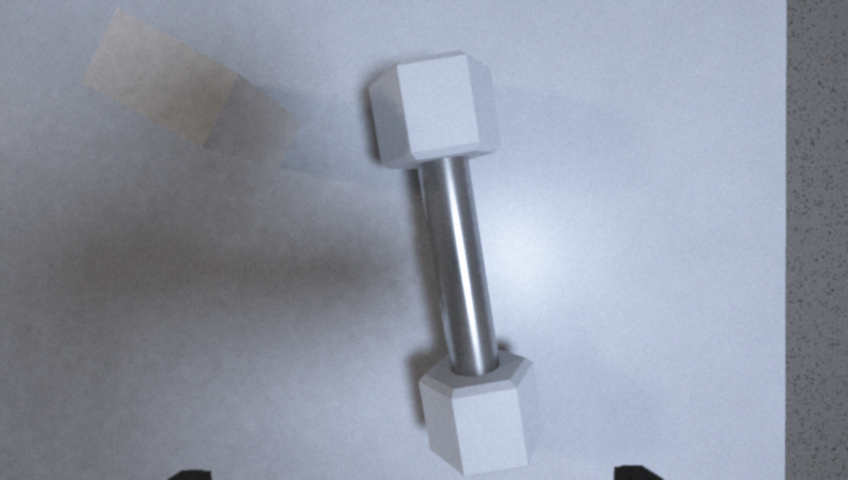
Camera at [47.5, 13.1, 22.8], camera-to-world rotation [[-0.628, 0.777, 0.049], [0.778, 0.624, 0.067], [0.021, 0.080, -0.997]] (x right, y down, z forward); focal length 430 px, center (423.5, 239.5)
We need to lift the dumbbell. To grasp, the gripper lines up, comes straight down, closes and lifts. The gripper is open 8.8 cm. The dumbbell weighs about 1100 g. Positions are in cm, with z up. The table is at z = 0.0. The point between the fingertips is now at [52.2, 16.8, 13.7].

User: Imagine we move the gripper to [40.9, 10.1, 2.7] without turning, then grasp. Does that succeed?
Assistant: No

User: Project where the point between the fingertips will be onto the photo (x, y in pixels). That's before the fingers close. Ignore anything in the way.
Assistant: [456, 49]

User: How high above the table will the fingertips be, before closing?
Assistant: 2.7 cm
